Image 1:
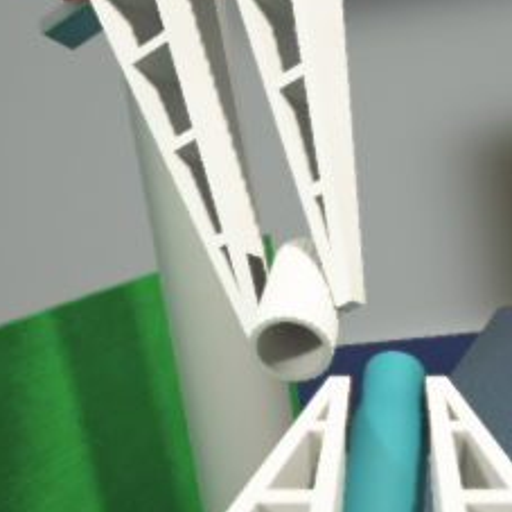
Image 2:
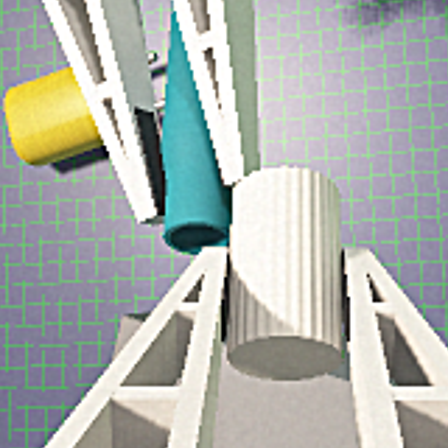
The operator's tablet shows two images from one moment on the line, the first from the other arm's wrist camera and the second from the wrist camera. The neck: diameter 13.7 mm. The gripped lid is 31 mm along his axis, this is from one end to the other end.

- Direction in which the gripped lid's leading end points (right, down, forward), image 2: [0.00, -0.82, 0.57]
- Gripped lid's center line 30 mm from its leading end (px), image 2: (285, 352)
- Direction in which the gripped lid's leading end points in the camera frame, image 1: [-0.09, 0.54, -0.84]
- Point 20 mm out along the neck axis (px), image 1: (401, 318)
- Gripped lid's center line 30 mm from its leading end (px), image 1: (311, 271)
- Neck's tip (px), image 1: (394, 374)

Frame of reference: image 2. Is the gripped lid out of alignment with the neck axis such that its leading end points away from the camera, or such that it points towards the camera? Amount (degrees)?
0 deg
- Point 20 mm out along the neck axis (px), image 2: (193, 336)
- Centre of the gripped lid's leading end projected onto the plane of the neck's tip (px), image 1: (290, 349)
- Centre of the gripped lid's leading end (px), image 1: (290, 349)

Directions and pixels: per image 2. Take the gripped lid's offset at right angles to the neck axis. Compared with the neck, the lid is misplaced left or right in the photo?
Right

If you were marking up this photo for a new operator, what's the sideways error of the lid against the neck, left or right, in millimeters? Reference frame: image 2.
Right, 16.0 mm
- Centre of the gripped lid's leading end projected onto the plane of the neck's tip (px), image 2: (286, 194)
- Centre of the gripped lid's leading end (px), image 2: (286, 194)
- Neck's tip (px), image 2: (198, 239)

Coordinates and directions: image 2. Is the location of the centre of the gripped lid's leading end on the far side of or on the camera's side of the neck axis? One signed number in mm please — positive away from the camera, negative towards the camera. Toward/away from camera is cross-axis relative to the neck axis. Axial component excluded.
-17.9
